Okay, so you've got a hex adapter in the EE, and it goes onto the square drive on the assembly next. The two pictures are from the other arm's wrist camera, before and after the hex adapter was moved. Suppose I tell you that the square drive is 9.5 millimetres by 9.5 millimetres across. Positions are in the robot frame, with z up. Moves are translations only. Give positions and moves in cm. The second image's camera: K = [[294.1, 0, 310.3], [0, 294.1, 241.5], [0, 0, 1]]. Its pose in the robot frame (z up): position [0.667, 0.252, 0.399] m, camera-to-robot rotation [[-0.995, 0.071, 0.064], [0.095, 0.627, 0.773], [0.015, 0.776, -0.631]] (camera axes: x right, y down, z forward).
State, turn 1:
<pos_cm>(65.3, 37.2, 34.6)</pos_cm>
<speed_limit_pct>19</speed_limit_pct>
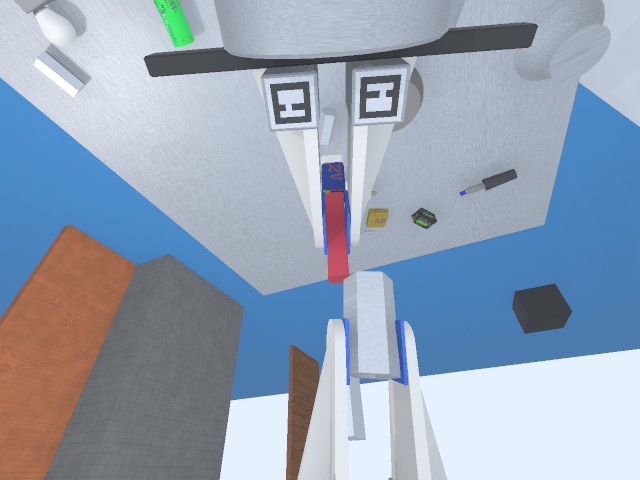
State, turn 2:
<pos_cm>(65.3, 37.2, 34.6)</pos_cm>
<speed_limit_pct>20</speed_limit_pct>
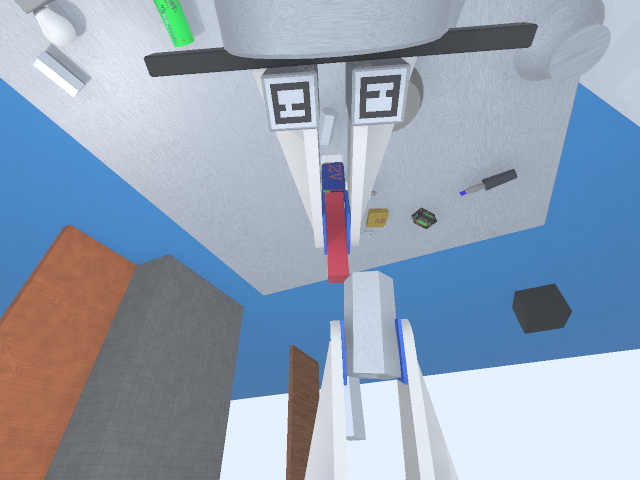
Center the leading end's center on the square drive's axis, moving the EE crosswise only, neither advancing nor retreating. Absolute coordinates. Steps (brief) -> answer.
Now at (65.3, 37.2, 34.6)
Move by (1.3, 0.0, 0.0)
x: 65.3 + 1.3 = 66.6
y: 37.2 + 0.0 = 37.2
z: 34.6 + 0.0 = 34.6
So: (66.6, 37.2, 34.6)

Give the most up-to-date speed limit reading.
20%
